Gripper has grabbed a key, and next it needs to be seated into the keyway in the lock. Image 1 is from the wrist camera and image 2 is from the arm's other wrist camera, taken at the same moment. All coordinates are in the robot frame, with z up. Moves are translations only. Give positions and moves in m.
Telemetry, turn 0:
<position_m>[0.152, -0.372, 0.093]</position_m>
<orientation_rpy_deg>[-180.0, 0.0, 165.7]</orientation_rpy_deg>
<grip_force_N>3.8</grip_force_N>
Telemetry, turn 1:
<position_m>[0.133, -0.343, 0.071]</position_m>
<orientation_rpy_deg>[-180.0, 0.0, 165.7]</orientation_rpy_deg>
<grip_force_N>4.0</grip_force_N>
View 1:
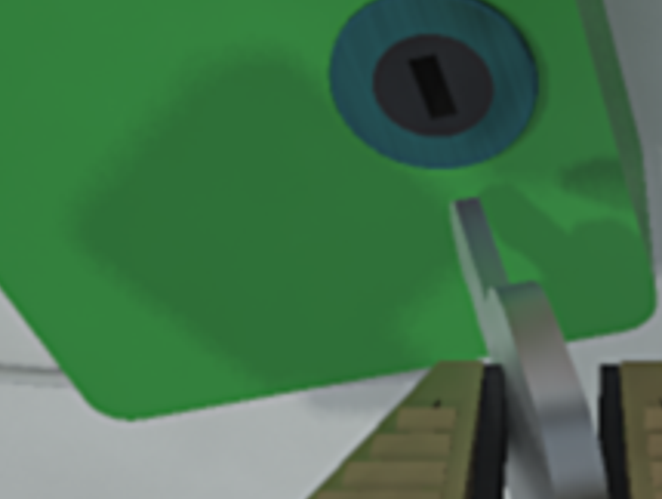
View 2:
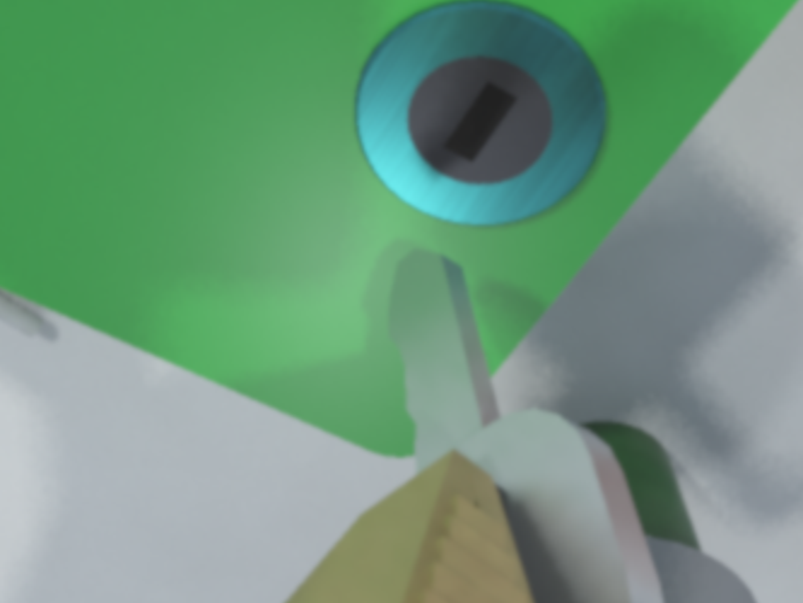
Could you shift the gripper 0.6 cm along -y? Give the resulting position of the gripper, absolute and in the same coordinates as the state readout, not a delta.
[0.133, -0.349, 0.071]
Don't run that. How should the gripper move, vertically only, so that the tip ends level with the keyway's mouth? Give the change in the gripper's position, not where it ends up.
[0.000, 0.000, -0.008]
